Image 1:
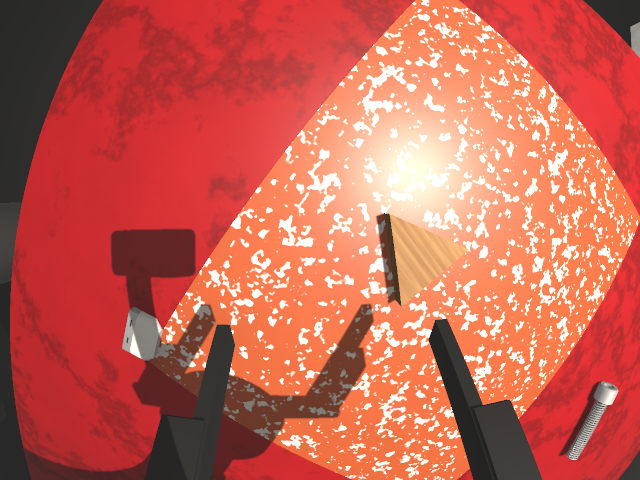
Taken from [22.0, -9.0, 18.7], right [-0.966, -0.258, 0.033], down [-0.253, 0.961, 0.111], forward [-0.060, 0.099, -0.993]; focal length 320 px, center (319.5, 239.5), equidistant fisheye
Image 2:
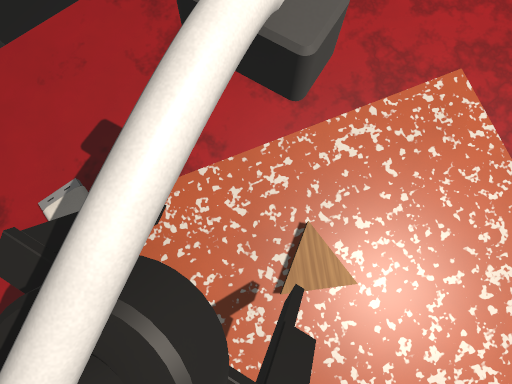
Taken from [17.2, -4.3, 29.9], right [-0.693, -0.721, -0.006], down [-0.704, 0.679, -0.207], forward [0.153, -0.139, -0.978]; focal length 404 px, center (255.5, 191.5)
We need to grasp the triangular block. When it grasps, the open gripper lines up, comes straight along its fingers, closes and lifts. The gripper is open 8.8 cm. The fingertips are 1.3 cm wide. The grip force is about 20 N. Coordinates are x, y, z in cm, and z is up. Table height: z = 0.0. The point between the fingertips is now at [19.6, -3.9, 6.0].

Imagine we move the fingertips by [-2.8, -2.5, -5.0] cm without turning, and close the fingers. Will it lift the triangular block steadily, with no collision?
No
